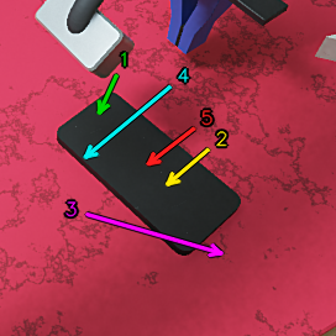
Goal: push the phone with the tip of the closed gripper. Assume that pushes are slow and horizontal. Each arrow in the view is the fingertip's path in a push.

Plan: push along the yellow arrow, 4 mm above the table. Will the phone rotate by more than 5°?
Yes.
